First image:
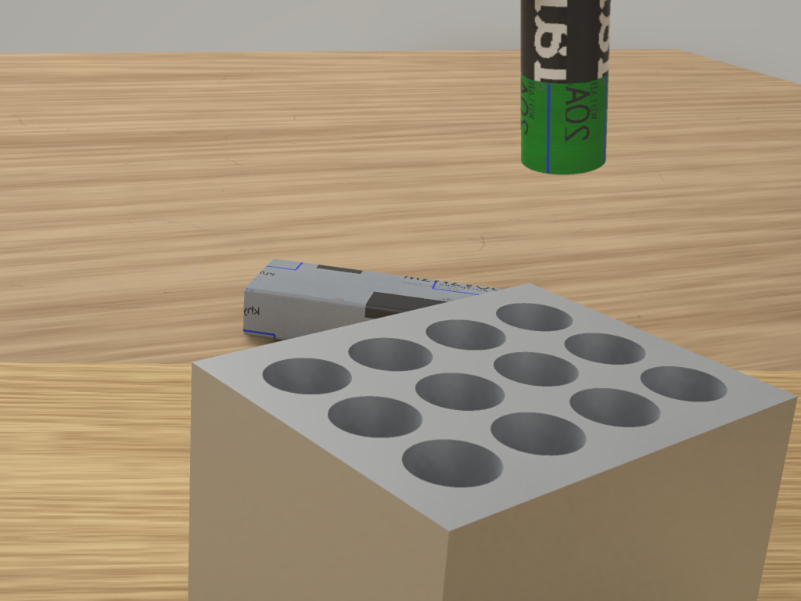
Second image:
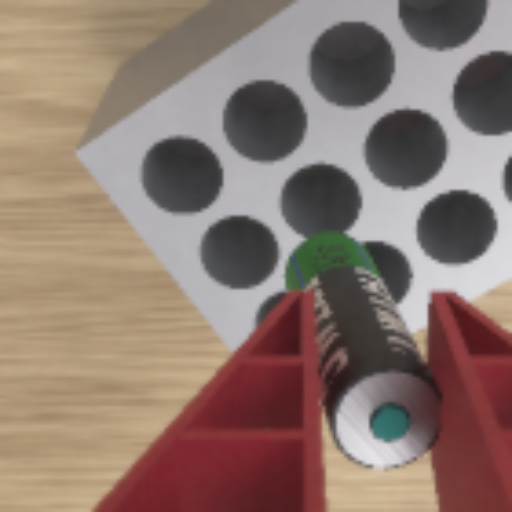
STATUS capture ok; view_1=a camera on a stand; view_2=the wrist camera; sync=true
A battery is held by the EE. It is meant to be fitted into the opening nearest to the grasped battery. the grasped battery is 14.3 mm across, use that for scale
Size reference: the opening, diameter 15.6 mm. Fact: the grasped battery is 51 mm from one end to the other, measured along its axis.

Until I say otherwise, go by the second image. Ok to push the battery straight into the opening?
No. Swing the battery's tail end 7 degrees left and 4 degrees away from the camera, pivoting on its tip. Move the battery 0.7 mm left and 3.4 mm away from the camera. Then slide it straight in.
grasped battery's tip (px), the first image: [563, 161]
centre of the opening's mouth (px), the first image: [536, 368]
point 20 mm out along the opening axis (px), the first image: [548, 265]
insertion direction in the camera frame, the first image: [-0.07, 0.93, 0.35]
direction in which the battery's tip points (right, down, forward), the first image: [0.04, 0.90, 0.43]
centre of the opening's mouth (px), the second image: [320, 202]
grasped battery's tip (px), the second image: [328, 273]
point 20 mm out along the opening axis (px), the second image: [322, 244]
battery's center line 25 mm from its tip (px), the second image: [354, 336]
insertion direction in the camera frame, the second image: [0.00, -0.49, 0.87]
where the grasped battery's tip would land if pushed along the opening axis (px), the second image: [323, 185]
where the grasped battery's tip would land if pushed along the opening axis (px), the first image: [537, 376]

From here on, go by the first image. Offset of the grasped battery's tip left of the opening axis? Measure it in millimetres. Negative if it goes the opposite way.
-0.4
